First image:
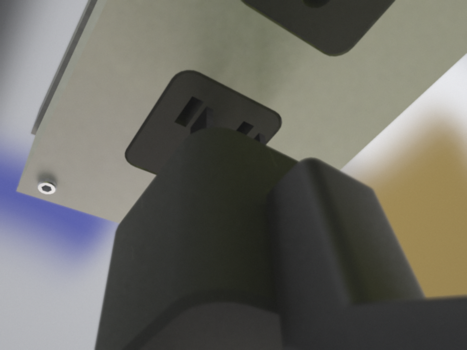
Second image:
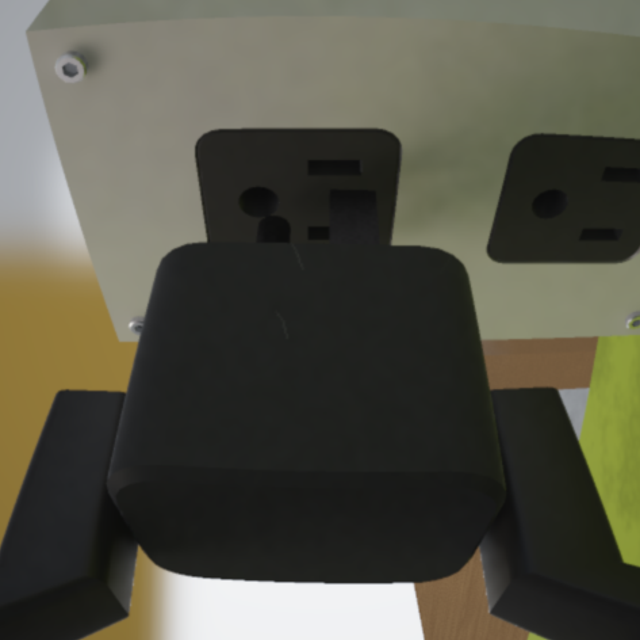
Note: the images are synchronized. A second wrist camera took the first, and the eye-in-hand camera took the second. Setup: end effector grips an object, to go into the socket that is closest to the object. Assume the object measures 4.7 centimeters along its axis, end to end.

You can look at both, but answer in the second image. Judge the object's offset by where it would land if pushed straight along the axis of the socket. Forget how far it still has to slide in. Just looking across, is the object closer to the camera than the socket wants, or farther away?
farther away

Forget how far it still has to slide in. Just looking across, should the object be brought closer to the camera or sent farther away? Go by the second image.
closer

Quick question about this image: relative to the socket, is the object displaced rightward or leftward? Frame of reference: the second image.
It's displaced rightward.

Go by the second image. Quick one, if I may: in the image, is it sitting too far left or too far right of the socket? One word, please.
right

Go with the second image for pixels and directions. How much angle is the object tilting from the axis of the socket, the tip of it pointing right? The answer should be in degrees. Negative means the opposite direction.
2

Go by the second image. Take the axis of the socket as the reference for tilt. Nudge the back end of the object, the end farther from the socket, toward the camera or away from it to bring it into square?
Away from it

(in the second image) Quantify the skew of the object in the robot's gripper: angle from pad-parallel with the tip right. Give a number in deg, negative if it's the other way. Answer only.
2

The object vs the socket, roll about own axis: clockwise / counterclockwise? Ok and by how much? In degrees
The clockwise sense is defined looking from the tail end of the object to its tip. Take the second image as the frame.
0°

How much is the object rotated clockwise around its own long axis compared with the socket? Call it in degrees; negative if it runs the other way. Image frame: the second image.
0
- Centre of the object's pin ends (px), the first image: x=214, y=146
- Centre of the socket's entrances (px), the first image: x=202, y=140
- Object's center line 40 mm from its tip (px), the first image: x=218, y=322
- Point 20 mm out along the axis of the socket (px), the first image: x=206, y=208
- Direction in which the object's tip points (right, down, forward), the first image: [-0.04, -0.71, 0.70]
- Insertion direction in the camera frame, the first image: [-0.09, -0.70, 0.71]
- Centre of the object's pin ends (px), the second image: x=315, y=226
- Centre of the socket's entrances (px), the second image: x=298, y=202
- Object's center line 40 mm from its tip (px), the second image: x=307, y=478
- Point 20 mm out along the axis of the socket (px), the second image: x=298, y=307
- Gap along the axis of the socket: 4 mm
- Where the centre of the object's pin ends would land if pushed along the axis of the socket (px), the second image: x=314, y=209
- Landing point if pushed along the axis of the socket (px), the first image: x=213, y=135
